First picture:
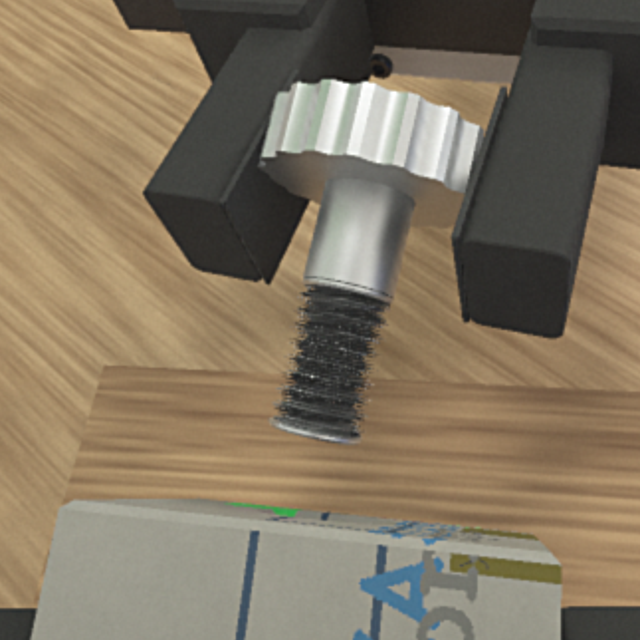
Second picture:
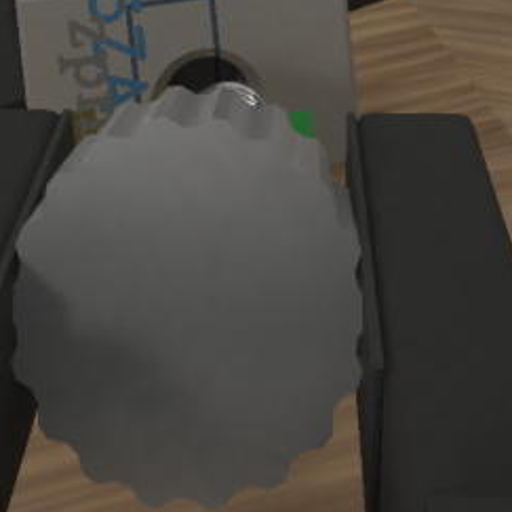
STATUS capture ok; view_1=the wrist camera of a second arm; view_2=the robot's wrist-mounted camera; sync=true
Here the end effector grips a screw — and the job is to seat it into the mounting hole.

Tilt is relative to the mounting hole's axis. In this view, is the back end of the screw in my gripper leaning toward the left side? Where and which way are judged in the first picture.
No
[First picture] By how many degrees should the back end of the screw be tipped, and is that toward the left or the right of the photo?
6.5°, toward the left.
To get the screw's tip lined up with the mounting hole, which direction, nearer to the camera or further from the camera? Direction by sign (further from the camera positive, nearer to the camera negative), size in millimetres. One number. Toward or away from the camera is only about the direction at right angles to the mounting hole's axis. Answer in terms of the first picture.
0
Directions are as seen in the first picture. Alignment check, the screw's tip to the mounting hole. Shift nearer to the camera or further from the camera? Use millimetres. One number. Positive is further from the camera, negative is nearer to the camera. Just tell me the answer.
0
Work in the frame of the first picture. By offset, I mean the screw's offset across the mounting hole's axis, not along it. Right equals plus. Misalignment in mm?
-3 mm
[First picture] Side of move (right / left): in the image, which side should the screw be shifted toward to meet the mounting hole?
Right
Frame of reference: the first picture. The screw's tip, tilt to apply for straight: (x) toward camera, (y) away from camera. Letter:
x
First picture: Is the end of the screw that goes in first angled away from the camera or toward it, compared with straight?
away
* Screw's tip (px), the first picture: (314, 434)
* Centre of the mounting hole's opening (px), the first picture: (328, 516)
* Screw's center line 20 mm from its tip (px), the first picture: (351, 274)
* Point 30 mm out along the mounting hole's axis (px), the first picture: (354, 274)
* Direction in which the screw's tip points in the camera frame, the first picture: [-0.22, 0.97, -0.13]
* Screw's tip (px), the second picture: (229, 126)
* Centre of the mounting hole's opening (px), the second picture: (208, 106)
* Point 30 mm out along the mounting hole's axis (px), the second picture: (220, 236)
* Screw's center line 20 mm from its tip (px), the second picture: (212, 197)
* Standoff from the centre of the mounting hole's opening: 9 mm
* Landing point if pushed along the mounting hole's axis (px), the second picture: (224, 96)
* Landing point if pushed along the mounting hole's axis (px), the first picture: (305, 514)
